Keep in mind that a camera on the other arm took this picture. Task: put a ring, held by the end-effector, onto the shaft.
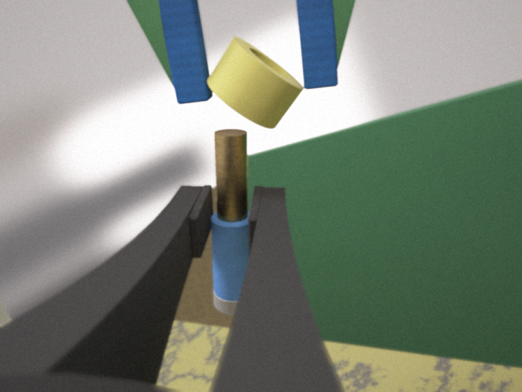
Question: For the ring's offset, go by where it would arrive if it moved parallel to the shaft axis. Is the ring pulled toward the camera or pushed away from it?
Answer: pushed
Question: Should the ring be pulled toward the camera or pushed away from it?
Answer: pulled
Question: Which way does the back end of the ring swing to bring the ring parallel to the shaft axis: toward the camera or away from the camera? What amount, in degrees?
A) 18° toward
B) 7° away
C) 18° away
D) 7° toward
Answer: B
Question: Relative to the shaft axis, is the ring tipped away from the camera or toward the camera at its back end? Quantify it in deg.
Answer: 7° toward
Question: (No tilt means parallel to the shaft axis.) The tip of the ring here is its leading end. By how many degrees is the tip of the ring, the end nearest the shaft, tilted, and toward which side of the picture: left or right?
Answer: 34° to the left
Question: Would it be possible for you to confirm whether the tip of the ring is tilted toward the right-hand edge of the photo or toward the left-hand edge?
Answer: It is tilted toward the left-hand edge.
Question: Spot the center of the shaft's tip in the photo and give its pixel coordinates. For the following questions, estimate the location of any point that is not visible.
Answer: (230, 132)
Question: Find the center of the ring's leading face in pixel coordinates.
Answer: (241, 104)
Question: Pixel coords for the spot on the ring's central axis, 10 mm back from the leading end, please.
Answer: (263, 72)
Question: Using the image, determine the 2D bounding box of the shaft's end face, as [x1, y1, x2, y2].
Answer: [213, 128, 247, 136]
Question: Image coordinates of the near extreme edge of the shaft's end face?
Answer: (230, 136)
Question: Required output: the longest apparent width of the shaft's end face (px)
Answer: 34
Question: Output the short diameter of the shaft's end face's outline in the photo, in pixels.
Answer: 8
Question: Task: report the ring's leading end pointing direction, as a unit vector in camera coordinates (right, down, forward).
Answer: [-0.57, 0.73, 0.37]
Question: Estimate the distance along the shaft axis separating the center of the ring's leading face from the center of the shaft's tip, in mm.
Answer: 7
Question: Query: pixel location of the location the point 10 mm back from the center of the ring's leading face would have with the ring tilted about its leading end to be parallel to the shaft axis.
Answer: (241, 64)
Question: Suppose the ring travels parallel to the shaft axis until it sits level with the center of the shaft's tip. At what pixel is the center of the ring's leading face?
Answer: (242, 129)
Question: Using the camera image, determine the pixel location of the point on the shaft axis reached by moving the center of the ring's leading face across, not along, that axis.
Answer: (230, 105)
